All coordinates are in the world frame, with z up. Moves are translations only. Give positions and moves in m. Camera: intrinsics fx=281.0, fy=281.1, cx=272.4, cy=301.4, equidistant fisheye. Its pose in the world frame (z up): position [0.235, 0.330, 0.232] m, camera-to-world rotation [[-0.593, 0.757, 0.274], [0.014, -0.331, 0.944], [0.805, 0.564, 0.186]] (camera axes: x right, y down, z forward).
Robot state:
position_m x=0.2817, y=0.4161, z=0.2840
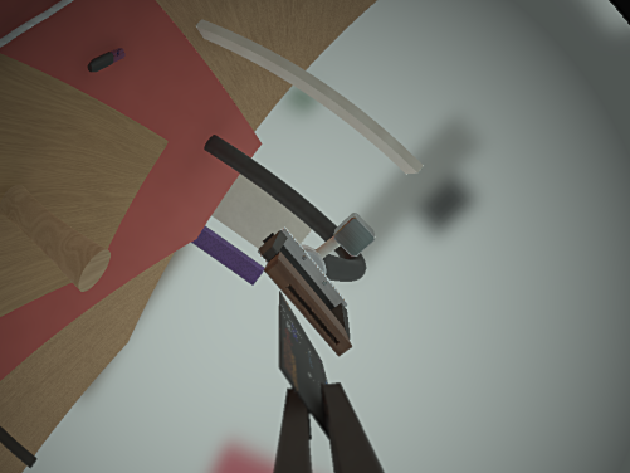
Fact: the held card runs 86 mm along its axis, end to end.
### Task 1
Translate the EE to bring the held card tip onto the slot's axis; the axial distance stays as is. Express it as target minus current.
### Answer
x=-0.0048, y=-0.0004, z=0.0084
